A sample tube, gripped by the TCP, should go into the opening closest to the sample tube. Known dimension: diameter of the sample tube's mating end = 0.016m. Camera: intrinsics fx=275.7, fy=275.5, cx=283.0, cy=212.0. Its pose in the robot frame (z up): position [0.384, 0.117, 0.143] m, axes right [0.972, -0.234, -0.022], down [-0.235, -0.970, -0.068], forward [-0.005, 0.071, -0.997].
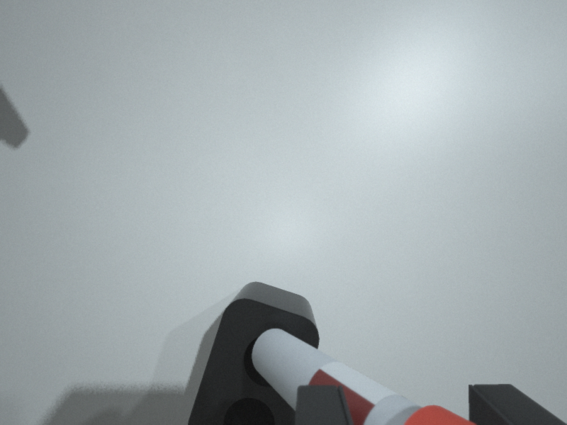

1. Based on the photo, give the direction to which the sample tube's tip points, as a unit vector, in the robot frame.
[-0.46, 0.03, -0.89]

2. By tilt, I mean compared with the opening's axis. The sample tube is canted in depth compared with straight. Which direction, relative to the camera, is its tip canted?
Away from the camera

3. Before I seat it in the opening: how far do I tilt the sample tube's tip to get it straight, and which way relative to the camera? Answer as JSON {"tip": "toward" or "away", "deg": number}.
{"tip": "toward", "deg": 9.4}

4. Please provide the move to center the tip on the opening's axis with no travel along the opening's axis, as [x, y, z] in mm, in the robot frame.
[-2.6, -4.8, 0.0]

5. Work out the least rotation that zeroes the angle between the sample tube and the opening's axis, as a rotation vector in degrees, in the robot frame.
[-2, -28, 0]

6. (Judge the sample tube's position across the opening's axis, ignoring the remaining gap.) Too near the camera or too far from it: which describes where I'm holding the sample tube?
Too near the camera.

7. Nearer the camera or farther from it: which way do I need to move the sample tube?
Farther from it.

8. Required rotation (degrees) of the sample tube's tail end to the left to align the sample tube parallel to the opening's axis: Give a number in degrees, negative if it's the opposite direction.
+26.1

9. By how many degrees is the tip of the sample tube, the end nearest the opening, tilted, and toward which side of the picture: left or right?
26.1° to the left

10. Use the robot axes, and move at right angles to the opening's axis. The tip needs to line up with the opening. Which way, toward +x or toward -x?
-x

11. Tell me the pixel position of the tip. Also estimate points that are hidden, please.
[272, 351]

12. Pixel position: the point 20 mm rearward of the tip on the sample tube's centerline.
[299, 372]

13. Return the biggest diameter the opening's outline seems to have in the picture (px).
53

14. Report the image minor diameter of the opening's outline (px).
51

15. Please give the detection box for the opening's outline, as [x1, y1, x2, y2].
[243, 334, 294, 387]

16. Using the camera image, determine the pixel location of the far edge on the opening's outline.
[265, 386]

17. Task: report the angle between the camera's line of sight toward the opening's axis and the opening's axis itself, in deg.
24.7

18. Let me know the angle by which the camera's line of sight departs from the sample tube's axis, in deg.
29.4

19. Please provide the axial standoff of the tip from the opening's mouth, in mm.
4.4

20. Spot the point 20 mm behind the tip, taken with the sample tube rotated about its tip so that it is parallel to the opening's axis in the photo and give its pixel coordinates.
[267, 381]

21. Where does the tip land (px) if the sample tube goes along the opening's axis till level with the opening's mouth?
[272, 346]
